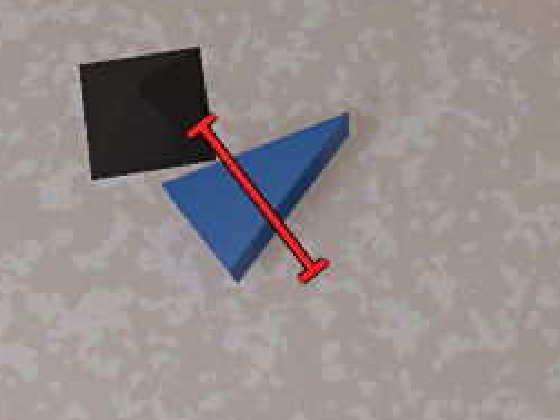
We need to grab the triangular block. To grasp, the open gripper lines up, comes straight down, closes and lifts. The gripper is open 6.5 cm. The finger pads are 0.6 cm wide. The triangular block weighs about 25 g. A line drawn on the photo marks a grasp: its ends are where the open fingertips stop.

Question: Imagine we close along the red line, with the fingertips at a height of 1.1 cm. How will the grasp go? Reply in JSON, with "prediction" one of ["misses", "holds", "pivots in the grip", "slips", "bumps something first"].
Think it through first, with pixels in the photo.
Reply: Open fingertips: (201, 125) and (313, 270)
Way in: clear.
The fingers overlap it by 1.2 cm from their tips.
Width at the pads: 2.5 cm
Once gripped, the pads press on it about 15° from head-on.
Weight: about 25 g
Center of mass: (250, 197), 0.2 cm horizontally from the middle of where it's gripped
The pads can hold that.
Answer: {"prediction": "holds"}
